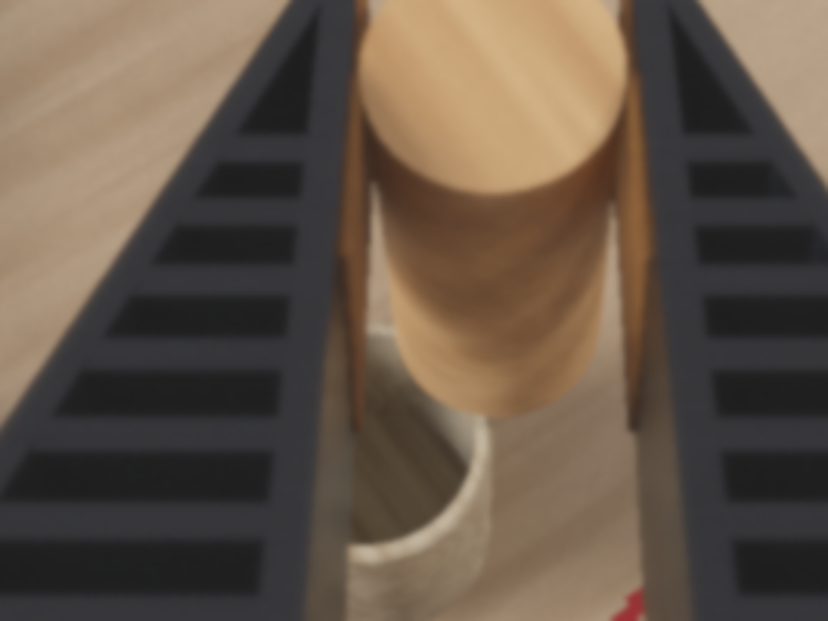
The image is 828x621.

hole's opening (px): [366, 438]
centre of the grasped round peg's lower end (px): [497, 318]
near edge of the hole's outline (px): [372, 545]
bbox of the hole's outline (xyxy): [257, 334, 476, 546]
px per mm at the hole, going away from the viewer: 12.0
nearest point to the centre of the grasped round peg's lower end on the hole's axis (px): [365, 432]
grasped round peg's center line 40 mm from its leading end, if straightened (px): [501, 119]
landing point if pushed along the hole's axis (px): [497, 324]

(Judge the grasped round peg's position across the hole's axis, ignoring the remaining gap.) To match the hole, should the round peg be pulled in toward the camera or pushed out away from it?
Pulled in

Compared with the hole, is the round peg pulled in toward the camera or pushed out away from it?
Pushed out

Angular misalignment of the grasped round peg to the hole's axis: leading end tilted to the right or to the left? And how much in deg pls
right, 0.6°
